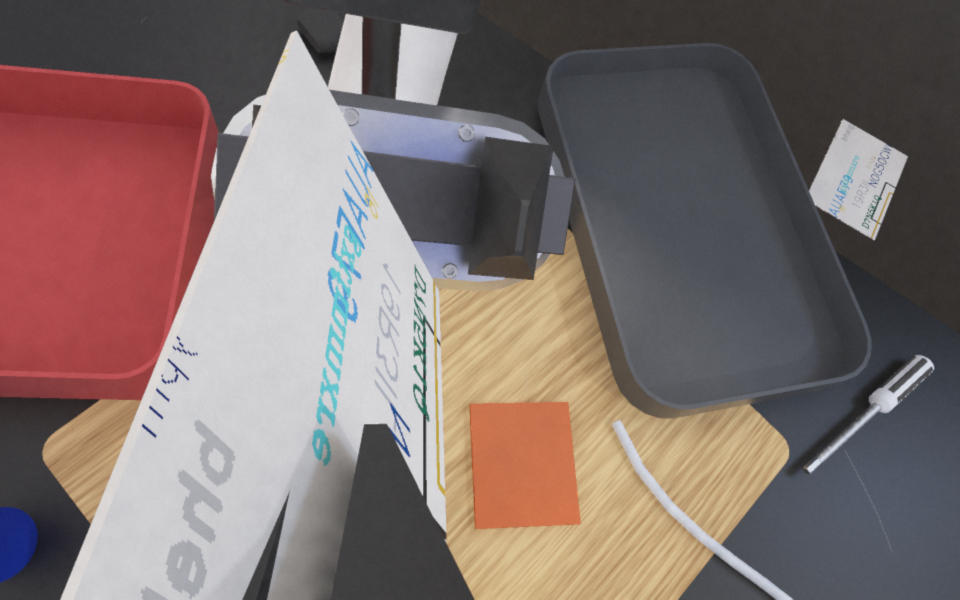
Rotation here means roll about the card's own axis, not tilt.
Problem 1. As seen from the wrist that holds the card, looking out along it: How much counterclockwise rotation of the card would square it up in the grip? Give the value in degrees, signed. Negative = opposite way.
-20.4

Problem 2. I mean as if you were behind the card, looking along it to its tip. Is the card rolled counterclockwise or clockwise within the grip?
Counterclockwise

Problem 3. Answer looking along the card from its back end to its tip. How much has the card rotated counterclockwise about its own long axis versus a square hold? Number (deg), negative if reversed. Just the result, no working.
+20.4
